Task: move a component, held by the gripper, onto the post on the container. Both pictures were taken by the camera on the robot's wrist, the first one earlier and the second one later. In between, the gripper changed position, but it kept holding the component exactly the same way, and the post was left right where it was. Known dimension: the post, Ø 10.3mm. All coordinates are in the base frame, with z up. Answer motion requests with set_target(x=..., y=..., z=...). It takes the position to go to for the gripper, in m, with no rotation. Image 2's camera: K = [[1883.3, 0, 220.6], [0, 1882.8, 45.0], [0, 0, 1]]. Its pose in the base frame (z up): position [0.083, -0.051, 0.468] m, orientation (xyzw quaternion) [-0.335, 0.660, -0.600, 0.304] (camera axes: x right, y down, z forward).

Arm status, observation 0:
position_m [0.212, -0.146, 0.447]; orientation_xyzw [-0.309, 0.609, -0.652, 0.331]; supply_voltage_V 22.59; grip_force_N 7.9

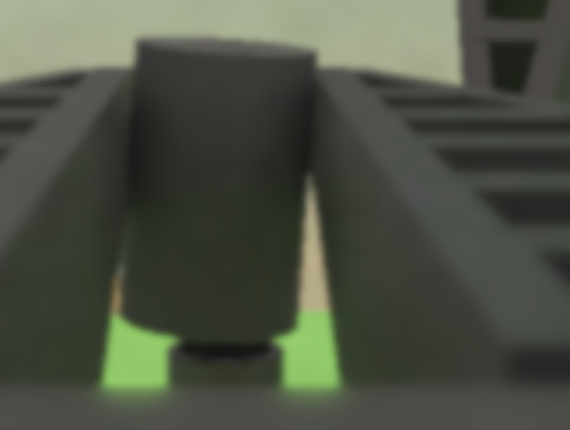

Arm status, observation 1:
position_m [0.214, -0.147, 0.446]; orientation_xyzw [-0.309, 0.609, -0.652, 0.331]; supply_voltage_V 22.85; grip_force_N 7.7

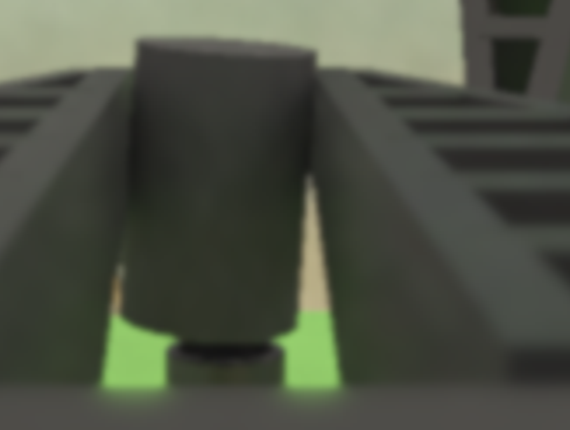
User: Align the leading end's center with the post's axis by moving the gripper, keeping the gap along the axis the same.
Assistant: set_target(x=0.214, y=-0.149, z=0.446)

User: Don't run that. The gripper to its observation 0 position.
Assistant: set_target(x=0.212, y=-0.146, z=0.447)
